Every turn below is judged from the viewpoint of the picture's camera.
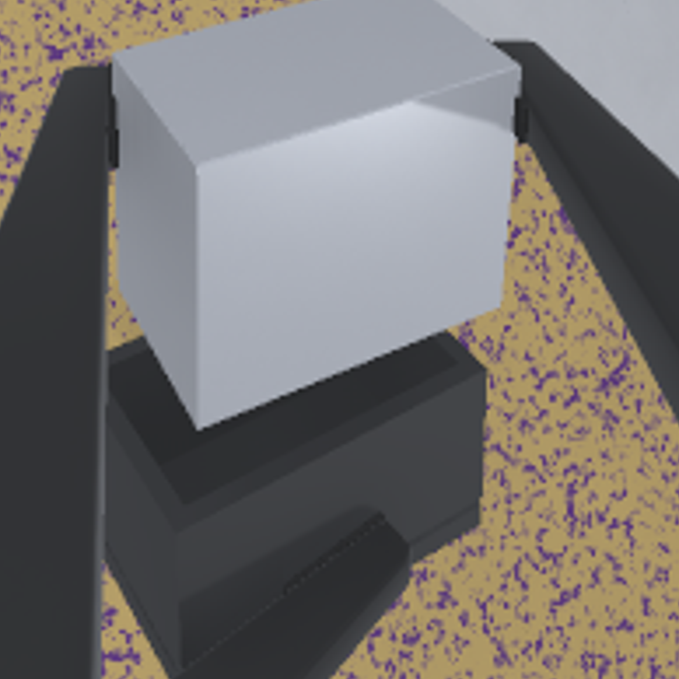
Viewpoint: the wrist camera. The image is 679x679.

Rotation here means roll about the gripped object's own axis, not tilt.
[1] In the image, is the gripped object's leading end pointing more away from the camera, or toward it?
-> away
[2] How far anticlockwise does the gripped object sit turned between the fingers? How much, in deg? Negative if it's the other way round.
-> +22.4
